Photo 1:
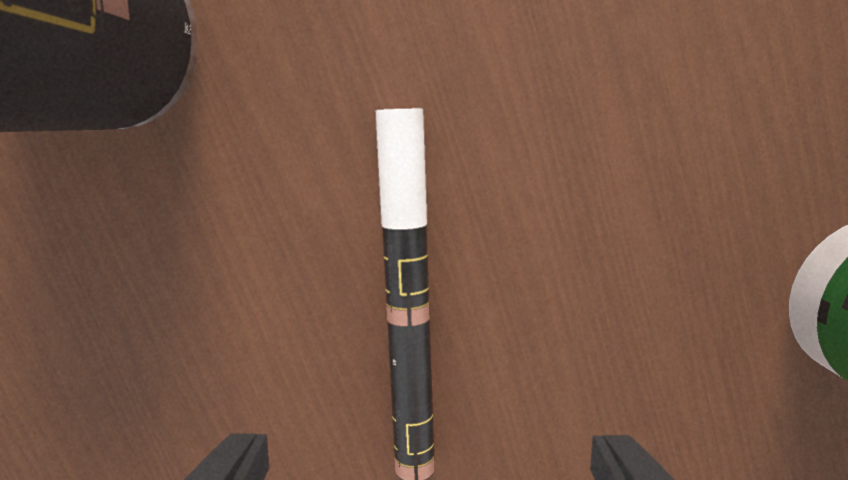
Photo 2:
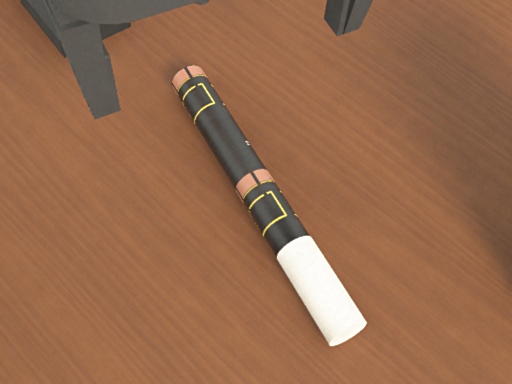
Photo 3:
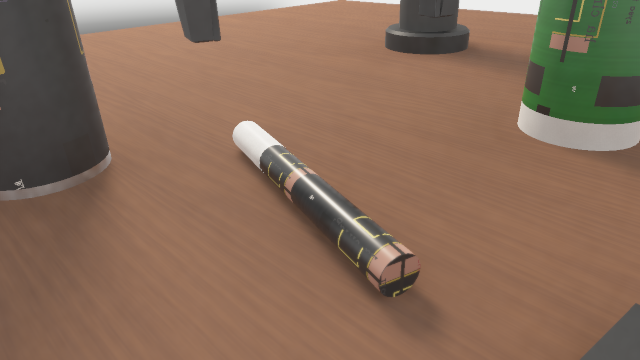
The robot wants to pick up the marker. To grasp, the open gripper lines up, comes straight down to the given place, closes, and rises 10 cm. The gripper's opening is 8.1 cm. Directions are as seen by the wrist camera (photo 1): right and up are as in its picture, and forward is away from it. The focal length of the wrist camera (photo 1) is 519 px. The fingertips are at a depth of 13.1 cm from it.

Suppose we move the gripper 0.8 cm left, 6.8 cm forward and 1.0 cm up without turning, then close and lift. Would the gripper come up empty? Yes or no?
No

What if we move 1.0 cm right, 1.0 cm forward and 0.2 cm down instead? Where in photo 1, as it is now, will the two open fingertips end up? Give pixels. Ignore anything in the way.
(316, 444) and (615, 445)

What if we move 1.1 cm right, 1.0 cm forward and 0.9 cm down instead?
(319, 468) and (618, 470)
